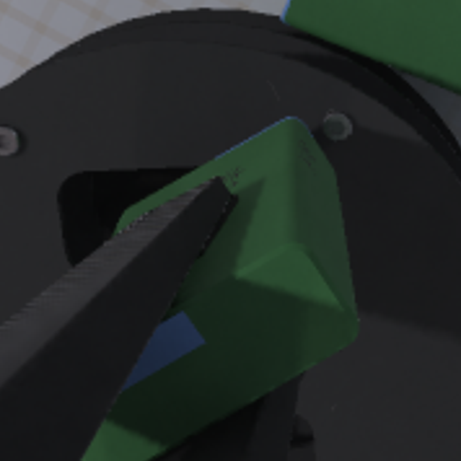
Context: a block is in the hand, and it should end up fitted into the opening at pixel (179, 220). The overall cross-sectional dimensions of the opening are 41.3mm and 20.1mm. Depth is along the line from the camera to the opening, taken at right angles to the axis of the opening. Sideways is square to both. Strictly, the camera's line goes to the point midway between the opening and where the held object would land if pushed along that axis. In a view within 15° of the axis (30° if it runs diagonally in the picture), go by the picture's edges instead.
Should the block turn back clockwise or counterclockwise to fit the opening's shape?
clockwise
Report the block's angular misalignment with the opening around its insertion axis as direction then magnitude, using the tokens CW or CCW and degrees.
CCW 27
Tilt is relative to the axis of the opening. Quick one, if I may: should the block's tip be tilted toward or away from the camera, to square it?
Toward
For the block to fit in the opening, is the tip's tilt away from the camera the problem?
Yes
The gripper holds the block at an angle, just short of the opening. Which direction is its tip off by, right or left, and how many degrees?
Left, 3 degrees
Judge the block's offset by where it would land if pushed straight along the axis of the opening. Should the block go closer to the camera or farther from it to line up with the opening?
Farther
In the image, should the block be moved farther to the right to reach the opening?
No
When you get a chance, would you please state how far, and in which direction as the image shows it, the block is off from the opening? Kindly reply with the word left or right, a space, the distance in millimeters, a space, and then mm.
right 6.0 mm
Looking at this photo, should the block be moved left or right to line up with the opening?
It should be moved left.
